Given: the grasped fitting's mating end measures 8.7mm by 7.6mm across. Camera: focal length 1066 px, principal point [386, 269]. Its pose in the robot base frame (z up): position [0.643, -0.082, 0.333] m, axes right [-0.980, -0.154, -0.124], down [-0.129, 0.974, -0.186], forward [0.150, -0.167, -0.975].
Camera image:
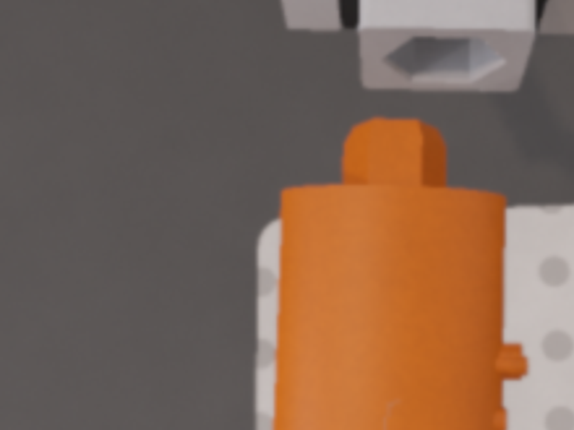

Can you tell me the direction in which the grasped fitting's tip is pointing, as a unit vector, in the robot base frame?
[0.12, -0.99, 0.08]
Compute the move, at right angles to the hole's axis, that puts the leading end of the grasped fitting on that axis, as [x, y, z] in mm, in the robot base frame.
[-4.0, -0.6, 0.0]
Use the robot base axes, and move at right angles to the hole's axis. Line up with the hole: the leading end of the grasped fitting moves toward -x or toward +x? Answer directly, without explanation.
-x
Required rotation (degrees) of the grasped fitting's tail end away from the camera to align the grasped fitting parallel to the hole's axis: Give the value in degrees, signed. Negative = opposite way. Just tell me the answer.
-7
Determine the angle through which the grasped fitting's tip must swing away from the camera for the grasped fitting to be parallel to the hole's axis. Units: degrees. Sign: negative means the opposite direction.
+7
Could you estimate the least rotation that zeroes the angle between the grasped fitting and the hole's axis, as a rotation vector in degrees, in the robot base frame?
[7, 1, 1]
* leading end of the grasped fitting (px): [395, 128]
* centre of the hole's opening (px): [443, 61]
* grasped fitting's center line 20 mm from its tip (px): [389, 362]
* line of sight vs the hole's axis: 66°
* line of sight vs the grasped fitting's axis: 77°
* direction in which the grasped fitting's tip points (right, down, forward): [0.03, -0.99, 0.10]
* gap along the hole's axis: 6.0 mm
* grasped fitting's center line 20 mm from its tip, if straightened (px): [391, 360]
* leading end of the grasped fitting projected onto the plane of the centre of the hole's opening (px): [397, 62]
